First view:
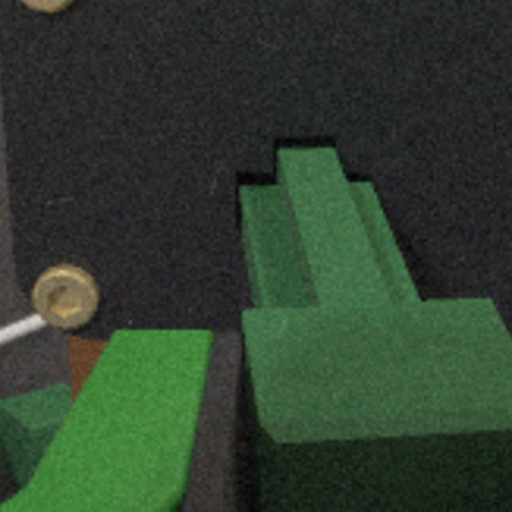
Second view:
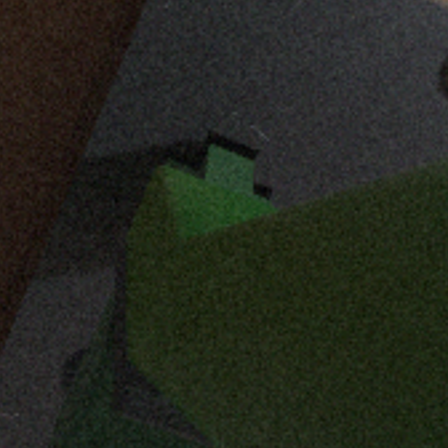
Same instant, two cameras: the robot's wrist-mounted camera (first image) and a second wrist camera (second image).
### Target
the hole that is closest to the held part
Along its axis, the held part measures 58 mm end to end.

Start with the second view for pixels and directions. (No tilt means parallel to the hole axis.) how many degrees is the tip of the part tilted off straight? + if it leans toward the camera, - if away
+3°

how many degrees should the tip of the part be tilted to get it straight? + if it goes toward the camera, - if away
-3°

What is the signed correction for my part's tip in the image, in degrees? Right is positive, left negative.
-8°

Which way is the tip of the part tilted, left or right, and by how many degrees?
Right, 8 degrees
